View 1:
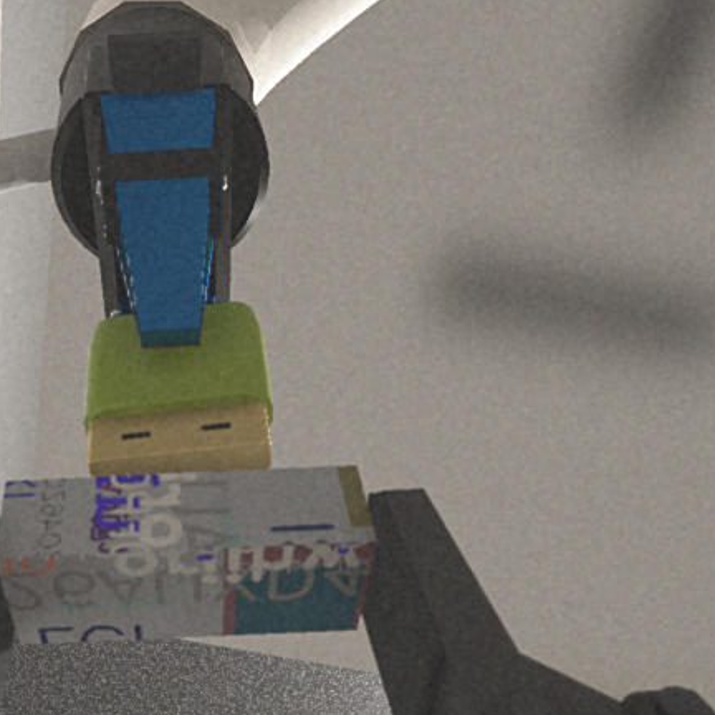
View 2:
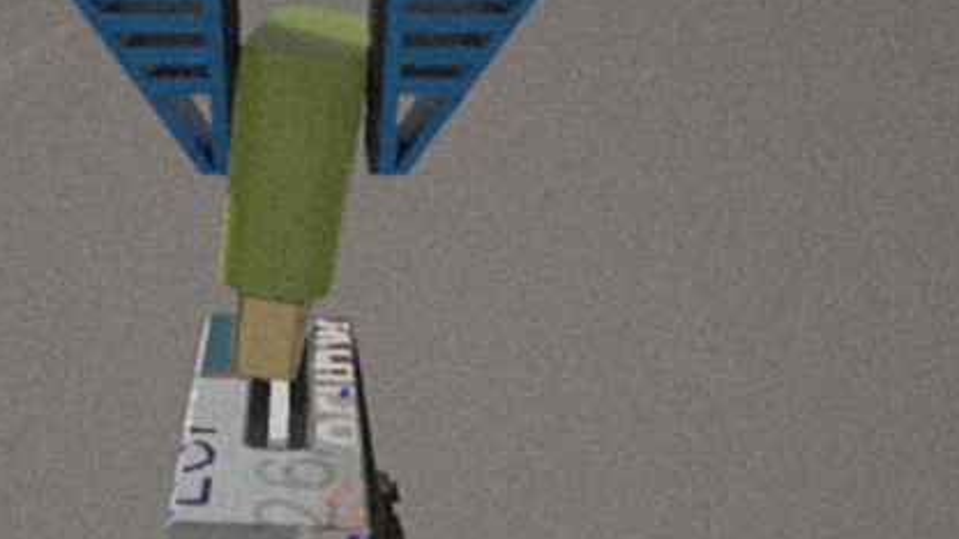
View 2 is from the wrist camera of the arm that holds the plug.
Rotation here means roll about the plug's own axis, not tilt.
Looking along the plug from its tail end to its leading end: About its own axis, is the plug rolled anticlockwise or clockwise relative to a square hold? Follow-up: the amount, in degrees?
Clockwise, 6°
